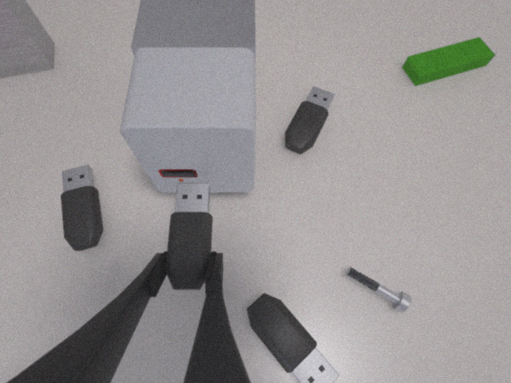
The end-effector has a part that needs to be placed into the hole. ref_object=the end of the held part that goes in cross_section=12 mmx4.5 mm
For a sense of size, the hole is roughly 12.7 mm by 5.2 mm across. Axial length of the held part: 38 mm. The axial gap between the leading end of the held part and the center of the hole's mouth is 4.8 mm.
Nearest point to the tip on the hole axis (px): x=177, y=184
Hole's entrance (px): x=178, y=173
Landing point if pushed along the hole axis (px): x=195, y=173

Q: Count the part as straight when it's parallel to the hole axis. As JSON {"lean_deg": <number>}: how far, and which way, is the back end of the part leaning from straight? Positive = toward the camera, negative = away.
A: {"lean_deg": -2}
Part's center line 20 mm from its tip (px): x=190, y=236

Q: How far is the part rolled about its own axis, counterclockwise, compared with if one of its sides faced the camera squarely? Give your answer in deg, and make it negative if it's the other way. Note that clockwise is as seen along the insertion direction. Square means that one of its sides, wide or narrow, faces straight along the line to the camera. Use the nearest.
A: +11
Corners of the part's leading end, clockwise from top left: x=177, y=182, x=209, y=182, x=210, y=187, x=179, y=187

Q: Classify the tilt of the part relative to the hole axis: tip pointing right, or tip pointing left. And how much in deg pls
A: 0°

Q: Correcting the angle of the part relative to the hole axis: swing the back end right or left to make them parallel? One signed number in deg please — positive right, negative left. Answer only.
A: 0
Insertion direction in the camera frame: [0.00, -0.91, 0.40]
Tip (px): x=194, y=185
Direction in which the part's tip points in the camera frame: [0.00, -0.93, 0.37]
